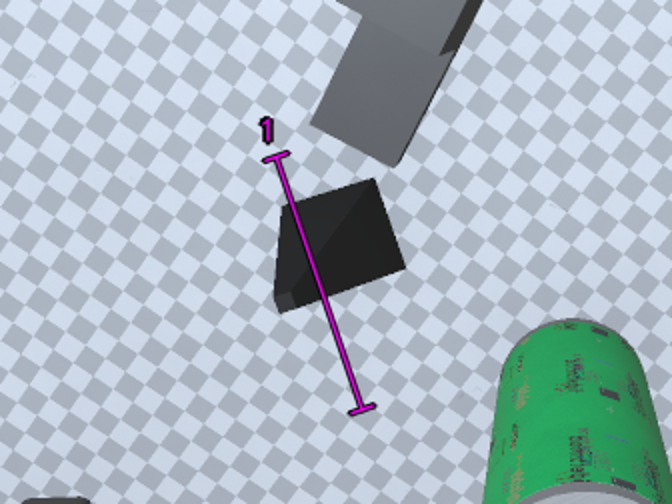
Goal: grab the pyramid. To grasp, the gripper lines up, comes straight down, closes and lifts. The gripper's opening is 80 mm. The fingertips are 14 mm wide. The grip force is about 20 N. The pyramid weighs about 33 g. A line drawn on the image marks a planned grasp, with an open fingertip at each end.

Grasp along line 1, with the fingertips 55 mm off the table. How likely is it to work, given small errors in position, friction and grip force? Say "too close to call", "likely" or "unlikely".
likely
